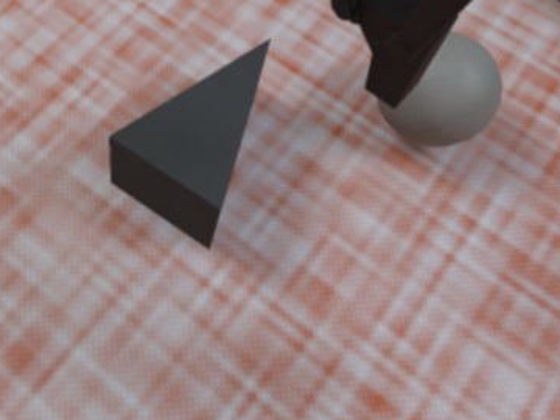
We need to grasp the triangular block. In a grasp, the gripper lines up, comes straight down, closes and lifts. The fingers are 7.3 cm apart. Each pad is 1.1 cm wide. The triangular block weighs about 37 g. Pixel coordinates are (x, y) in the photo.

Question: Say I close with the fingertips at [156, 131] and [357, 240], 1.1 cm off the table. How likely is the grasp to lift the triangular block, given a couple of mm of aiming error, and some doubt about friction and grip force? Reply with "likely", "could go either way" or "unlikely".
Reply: could go either way
